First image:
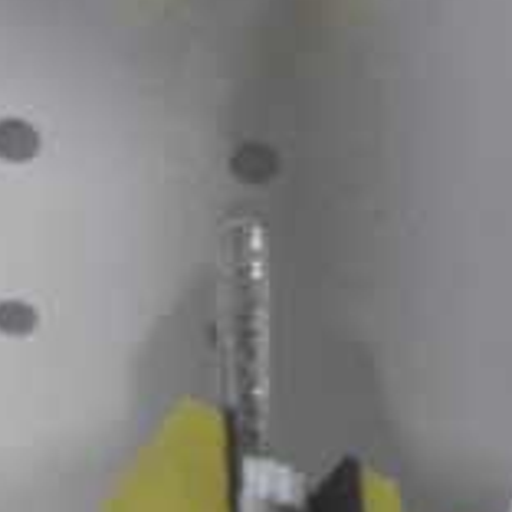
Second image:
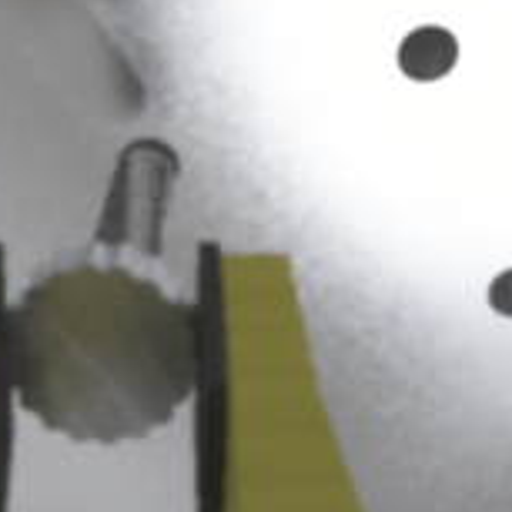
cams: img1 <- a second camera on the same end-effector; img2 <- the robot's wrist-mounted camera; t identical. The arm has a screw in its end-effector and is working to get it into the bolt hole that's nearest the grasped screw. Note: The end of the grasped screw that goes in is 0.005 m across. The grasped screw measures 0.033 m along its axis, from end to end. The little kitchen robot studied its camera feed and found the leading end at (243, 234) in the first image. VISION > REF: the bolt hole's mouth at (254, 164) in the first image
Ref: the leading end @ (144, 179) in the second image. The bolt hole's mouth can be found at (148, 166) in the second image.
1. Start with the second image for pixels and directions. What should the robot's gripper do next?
Swing the screw's back end 4.8° right and 9.9° away from the camera, pivoting on its leading end. Shift the screw 3.0 mm away from the camera. Then slide it straight in.
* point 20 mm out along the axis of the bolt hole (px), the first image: (258, 300)
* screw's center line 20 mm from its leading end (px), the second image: (119, 275)
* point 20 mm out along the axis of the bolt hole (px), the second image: (149, 298)
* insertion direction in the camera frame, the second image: [0.00, -0.60, 0.80]
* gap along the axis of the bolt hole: 7.6 mm
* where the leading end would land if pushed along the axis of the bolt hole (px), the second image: (144, 134)
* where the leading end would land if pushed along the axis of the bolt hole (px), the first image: (242, 185)
